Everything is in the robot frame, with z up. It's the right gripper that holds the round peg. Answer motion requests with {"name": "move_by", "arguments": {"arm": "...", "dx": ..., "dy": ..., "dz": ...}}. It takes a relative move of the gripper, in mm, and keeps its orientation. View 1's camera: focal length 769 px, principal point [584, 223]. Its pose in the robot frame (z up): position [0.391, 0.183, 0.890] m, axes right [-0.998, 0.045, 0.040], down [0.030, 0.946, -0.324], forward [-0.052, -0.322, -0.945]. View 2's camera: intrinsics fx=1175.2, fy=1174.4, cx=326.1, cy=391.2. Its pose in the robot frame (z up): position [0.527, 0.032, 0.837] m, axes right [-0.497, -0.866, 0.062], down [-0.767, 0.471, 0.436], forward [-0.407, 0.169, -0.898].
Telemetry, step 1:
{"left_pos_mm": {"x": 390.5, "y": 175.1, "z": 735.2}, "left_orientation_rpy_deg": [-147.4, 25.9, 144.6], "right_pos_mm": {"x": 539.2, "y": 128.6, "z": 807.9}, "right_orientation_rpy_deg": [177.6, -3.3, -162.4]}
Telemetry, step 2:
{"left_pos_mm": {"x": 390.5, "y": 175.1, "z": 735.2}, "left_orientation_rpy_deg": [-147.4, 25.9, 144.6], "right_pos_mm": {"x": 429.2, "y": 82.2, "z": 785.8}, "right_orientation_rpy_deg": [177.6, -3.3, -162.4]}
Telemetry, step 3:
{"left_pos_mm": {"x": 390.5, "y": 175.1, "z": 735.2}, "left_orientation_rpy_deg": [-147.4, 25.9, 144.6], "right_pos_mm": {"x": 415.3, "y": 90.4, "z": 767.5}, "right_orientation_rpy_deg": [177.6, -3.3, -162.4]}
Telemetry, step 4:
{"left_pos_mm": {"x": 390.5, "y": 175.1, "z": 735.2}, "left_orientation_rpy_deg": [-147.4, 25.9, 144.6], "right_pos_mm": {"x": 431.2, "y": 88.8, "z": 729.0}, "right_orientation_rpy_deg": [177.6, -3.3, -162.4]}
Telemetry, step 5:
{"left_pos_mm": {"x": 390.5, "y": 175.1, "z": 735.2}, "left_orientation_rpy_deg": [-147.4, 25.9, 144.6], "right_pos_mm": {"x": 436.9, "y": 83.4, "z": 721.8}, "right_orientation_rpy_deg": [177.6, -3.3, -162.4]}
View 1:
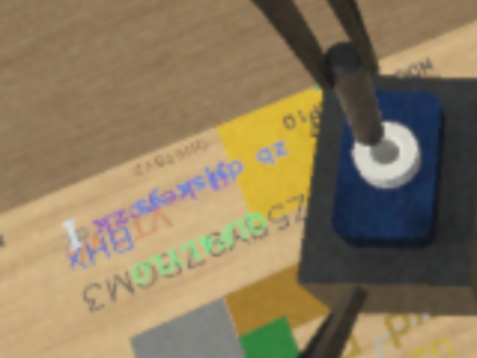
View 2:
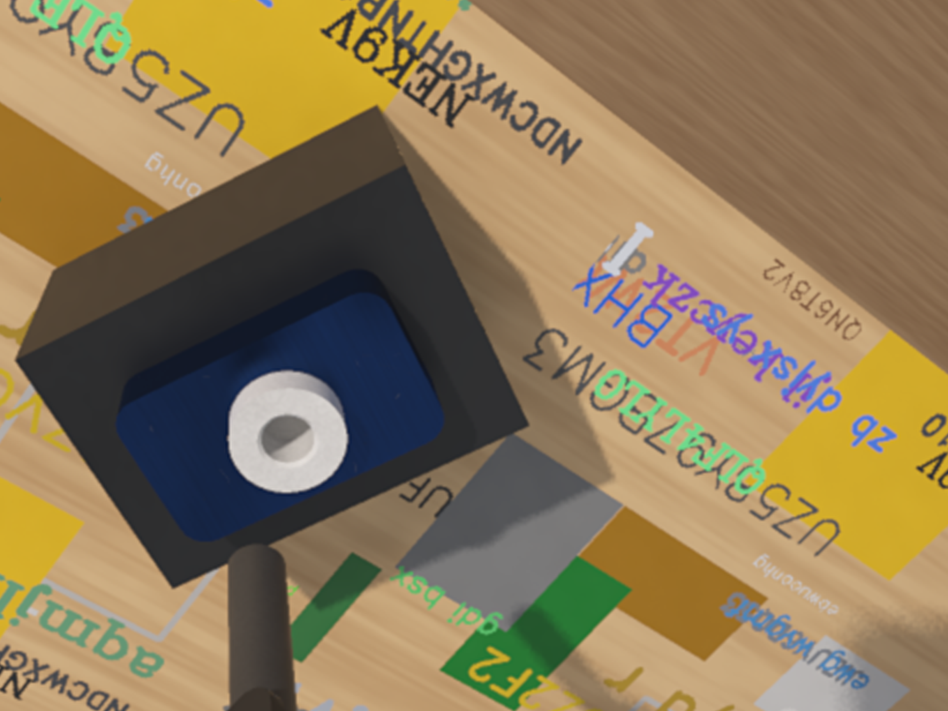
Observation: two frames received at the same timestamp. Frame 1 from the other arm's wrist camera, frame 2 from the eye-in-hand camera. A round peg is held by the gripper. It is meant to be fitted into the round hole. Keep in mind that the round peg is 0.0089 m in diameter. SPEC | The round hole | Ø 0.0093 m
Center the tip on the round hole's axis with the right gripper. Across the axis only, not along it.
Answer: {"name": "move_by", "arguments": {"arm": "right", "dx": 1.7, "dy": -7.7, "dz": 0.0}}

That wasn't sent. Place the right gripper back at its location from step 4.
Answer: {"name": "move_by", "arguments": {"arm": "right", "dx": -5.7, "dy": 5.4, "dz": 7.2}}

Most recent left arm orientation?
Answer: [-147.4, 25.9, 144.6]
